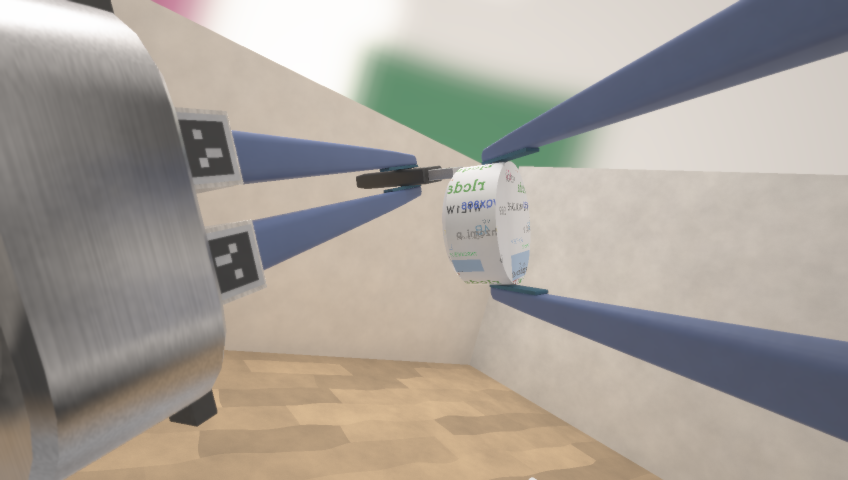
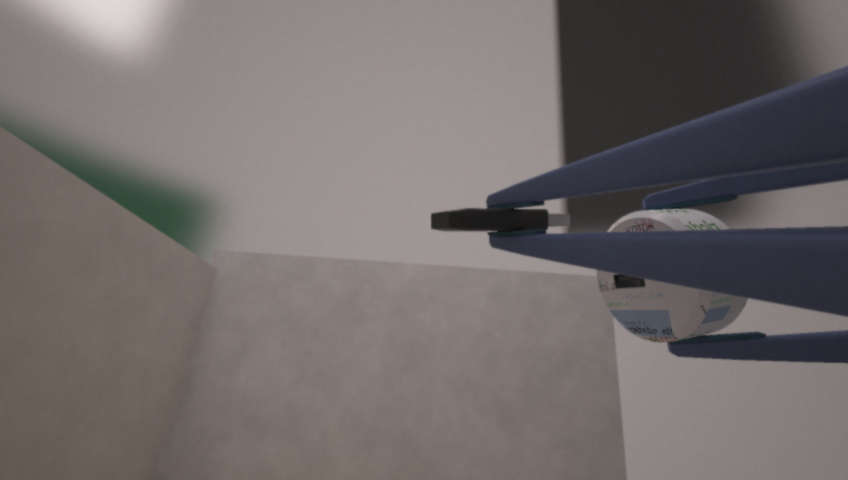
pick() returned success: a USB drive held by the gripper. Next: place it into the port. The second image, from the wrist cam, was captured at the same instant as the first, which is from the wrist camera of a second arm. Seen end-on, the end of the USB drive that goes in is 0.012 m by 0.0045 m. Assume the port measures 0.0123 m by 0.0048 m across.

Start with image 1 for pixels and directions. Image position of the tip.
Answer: (458, 172)
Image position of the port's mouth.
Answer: (469, 228)
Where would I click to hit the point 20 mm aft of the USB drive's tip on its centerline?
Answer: (418, 176)
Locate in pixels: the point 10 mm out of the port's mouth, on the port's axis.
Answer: (446, 230)
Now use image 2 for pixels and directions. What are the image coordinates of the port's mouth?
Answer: (628, 280)
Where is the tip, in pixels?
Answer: (559, 220)
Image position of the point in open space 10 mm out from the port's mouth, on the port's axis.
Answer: (606, 283)
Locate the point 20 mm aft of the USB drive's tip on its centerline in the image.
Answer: (514, 220)
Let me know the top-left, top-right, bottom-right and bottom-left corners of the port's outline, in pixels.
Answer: (613, 274), (642, 271), (645, 286), (615, 288)
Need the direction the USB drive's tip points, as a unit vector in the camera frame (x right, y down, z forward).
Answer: [0.93, -0.02, 0.38]
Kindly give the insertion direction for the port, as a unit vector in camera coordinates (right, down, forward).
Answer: [0.93, -0.06, 0.37]
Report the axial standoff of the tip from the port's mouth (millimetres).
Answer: 10.3 mm
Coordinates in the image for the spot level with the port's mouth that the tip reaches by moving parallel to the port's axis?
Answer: (580, 219)
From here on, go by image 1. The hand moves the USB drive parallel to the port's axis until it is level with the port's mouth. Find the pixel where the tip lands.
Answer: (481, 169)
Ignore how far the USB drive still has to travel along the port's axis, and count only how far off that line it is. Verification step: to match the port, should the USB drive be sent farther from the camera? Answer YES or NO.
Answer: NO
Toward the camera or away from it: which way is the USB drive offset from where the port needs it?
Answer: Away
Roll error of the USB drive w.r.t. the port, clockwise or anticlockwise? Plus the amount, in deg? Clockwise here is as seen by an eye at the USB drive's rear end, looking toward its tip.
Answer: Clockwise, 8.8°
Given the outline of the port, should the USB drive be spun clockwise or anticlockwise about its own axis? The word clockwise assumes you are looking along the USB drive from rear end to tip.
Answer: Anticlockwise
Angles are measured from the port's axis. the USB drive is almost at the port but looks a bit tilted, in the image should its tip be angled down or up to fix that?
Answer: its tip should be angled up.
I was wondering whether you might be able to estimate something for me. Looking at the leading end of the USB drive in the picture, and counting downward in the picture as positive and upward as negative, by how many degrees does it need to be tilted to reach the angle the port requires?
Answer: -2.3°
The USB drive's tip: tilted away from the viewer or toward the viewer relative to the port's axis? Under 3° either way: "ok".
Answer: ok
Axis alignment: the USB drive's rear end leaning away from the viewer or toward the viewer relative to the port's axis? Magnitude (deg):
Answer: Toward, 0.3°
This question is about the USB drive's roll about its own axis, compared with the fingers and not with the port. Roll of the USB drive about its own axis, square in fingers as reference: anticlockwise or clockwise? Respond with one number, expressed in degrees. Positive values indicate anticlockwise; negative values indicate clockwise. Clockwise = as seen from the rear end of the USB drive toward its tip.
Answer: 0.0
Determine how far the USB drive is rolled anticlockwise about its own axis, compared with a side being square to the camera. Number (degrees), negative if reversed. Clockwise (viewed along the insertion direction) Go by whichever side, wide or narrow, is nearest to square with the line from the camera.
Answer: -1.8
